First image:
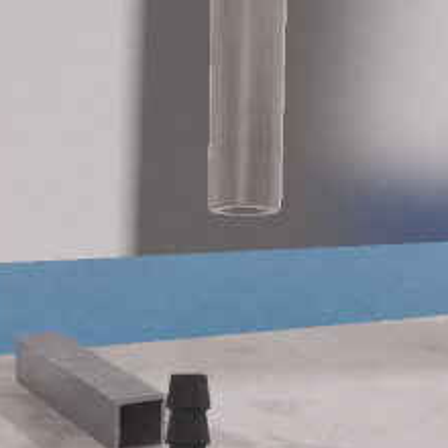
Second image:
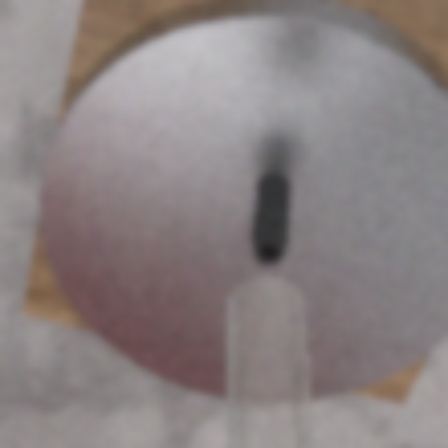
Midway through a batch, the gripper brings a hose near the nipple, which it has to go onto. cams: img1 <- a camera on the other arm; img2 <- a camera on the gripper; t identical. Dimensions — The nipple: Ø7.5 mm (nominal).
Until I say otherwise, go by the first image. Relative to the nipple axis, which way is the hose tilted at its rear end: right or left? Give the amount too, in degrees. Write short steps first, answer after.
Leading end at (244, 210)
30 mm back along its center line: (248, 15)
If it were straight, that would be at (248, 20)
The difference has a component of 1.0 px left
At about 6.3 px/mm, that's 1.0 / 6.3 = 0.2 mm
Its rear end leans asin(0.2 / 30) = 0° that way
Answer: 0°
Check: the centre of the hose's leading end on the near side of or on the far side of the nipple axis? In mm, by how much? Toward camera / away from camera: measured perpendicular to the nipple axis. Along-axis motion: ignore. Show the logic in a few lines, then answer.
The first image: leading end at (244, 210), nipple at (188, 374)
The second image: leading end at (265, 302), nipple at (268, 253)
Let g be the gap along the axis, d the offset away from the first image's camera, and s the offset to the right in the first image
s ≈ 8.5 mm
In the first image it looks 26.5 mm out along the axis: 1.0 g - 0.04 d = 26.5
In the second image it looks 0.1 mm across the axis (right is positive): -0.94 d + 0.34 s = 0.1
Solving: g = 26.6 mm, d = 3.0 mm
Answer: far side, 3.0 mm
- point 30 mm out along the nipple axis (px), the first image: (192, 184)
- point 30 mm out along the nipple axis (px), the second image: (261, 359)
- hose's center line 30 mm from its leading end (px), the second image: (270, 440)
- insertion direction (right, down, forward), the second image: [-0.03, -0.59, 0.80]
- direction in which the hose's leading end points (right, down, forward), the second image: [-0.09, -0.62, 0.78]
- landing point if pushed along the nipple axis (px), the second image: (272, 212)
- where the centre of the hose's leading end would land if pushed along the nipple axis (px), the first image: (241, 376)
